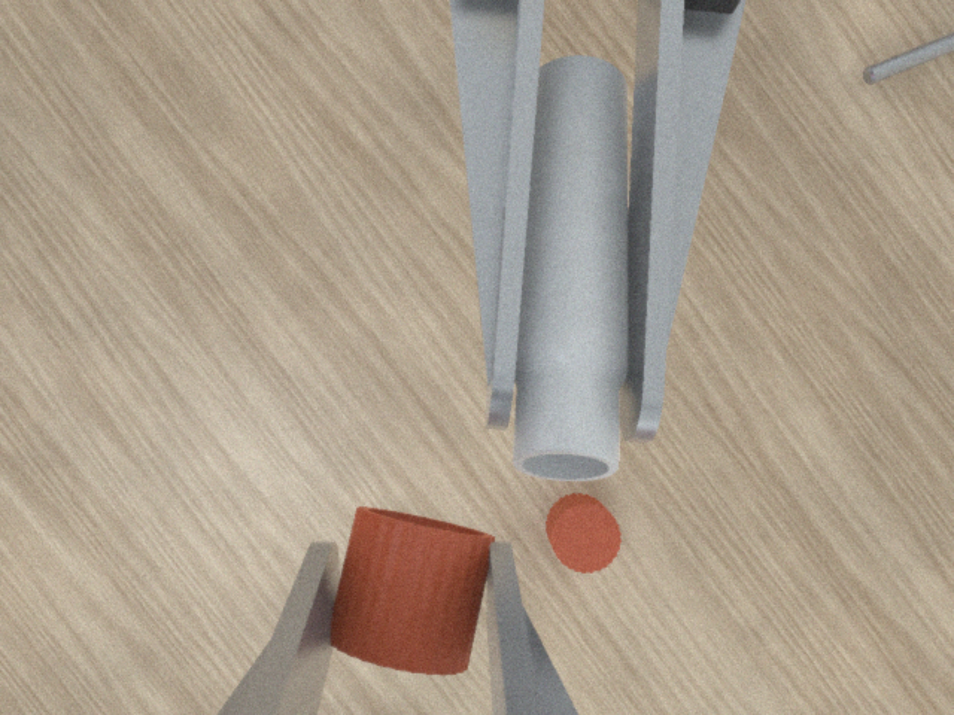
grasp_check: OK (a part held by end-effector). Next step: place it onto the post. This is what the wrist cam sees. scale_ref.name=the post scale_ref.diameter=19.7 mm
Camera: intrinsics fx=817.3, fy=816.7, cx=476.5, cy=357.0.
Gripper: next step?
Swing the part's rear end 8° right and 15° toward the camera, pivoting on its leading end. Move the part 24.4 mm right and 2.0 mm away from the camera. Then slide it straight on.
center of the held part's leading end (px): (426, 521)
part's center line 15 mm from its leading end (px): (407, 607)
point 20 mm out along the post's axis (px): (561, 577)
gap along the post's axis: 12.4 mm
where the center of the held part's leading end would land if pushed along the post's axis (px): (433, 455)
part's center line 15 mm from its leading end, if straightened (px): (417, 609)
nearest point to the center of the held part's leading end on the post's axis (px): (562, 534)
